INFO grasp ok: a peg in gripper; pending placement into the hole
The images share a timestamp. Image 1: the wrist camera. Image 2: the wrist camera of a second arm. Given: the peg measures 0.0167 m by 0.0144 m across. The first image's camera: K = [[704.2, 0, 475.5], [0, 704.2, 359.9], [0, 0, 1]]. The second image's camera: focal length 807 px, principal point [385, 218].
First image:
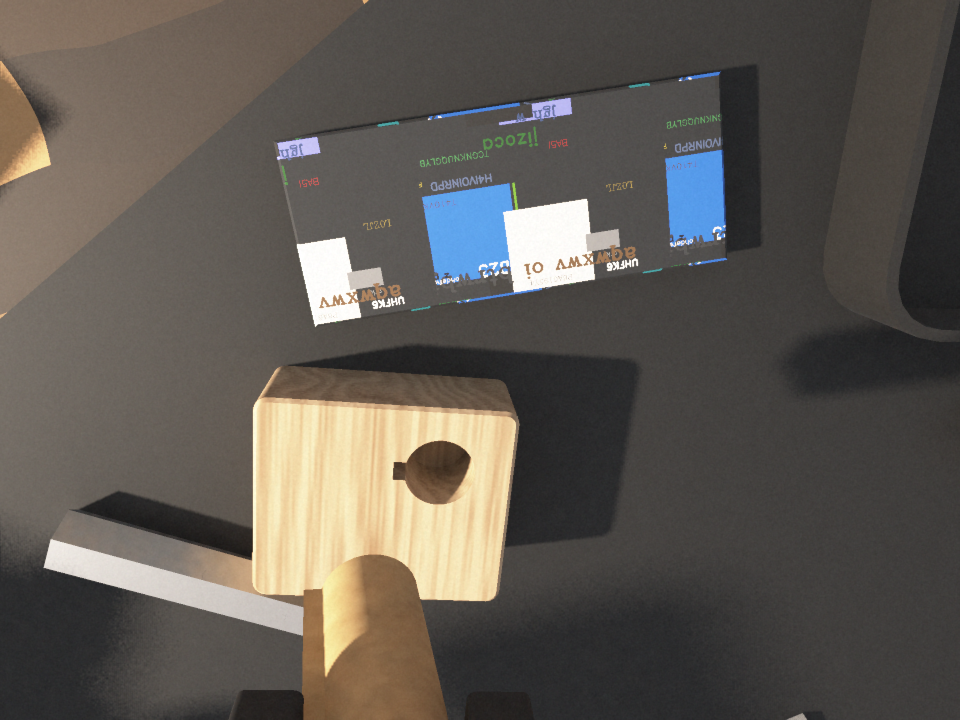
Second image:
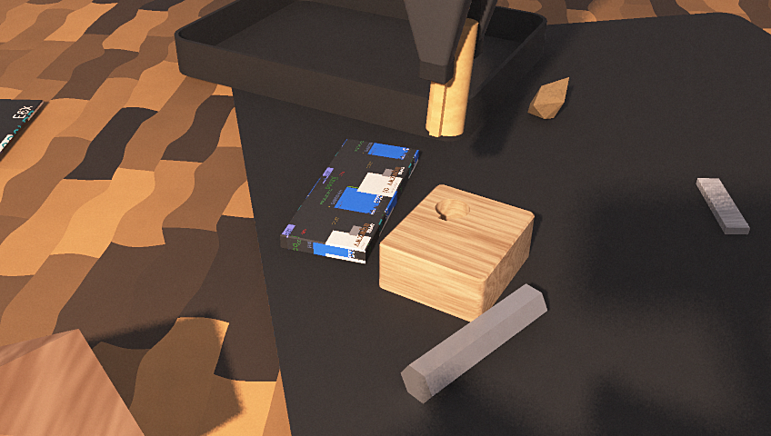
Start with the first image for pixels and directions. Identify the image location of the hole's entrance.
[439, 473]

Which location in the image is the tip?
[369, 596]

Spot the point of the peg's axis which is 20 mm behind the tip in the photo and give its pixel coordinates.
[382, 697]

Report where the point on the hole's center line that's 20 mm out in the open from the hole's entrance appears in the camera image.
[443, 522]

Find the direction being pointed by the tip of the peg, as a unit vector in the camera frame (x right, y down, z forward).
[-0.22, -0.31, 0.93]

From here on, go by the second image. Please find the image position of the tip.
[444, 128]

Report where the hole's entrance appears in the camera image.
[452, 208]

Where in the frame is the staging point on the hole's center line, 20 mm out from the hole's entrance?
[455, 167]

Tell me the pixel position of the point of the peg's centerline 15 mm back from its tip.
[449, 91]

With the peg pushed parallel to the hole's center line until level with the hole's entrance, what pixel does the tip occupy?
[438, 221]

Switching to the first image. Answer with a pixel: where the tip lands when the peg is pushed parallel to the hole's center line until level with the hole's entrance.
[382, 468]

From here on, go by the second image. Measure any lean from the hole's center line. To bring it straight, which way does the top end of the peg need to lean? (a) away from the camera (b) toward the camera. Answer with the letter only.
b

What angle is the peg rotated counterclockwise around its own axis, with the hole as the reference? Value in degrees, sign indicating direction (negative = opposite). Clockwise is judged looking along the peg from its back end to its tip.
1

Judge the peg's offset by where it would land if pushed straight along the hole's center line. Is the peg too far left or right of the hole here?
left

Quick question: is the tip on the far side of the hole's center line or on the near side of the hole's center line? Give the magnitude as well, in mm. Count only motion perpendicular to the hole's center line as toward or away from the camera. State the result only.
near side, 11 mm

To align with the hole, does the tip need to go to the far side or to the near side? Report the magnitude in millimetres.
far side, 11 mm

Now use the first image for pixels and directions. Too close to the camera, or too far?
Too close.

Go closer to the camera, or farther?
Farther.
